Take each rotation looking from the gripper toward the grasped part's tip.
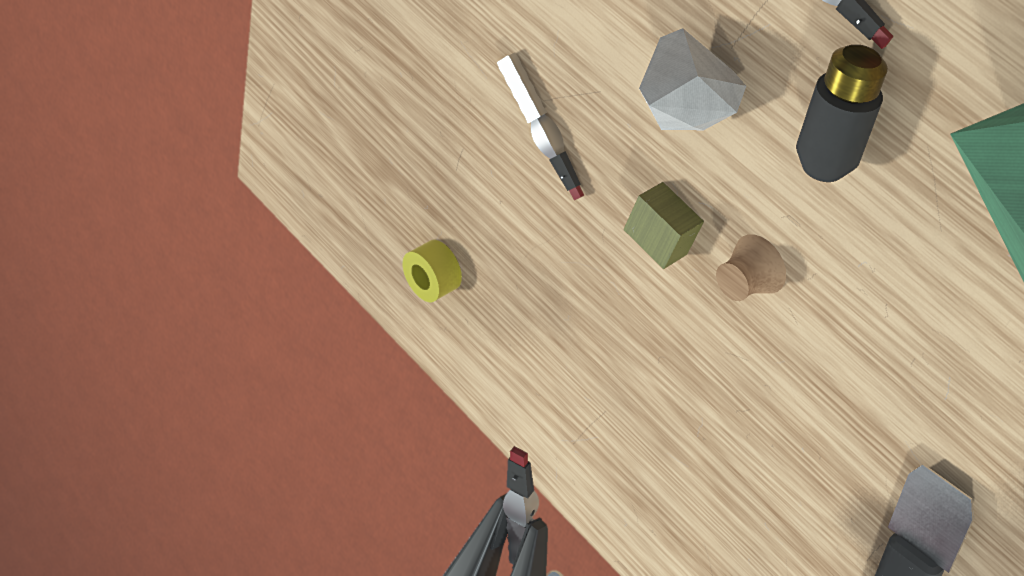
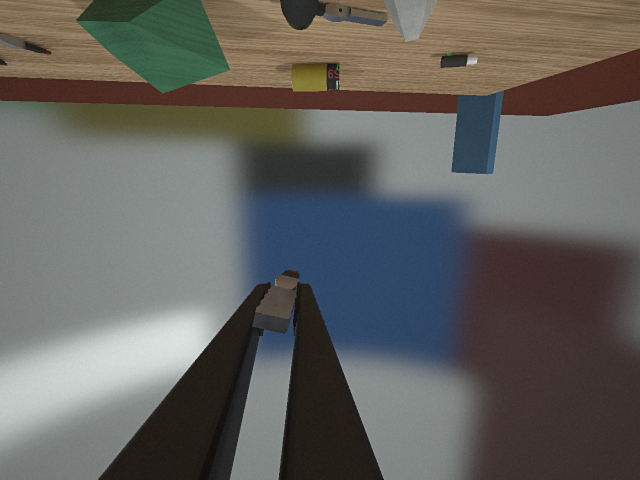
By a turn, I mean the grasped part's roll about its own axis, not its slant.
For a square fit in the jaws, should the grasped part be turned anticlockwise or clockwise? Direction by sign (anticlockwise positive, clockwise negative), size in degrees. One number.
13
